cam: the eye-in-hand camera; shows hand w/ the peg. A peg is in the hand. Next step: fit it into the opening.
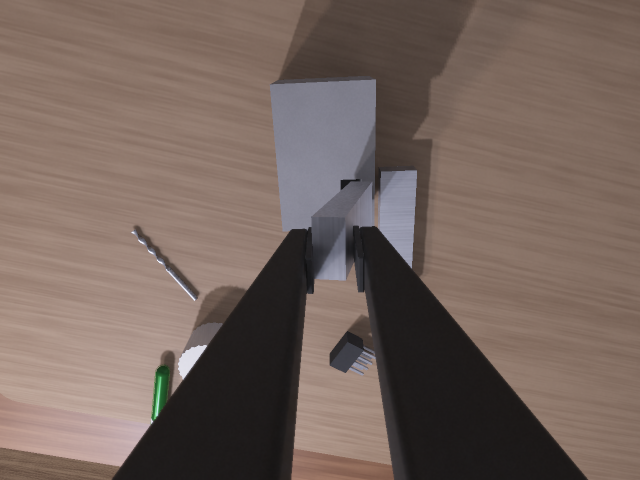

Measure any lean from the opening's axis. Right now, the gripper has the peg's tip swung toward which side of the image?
Right
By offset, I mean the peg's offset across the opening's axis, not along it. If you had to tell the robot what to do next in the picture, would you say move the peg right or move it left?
I'd say move it left.
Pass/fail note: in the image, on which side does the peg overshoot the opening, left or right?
Right
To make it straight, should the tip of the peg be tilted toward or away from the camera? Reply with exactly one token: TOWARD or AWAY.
TOWARD
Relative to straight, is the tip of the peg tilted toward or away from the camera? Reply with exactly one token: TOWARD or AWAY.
AWAY
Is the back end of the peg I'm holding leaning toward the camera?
Yes.
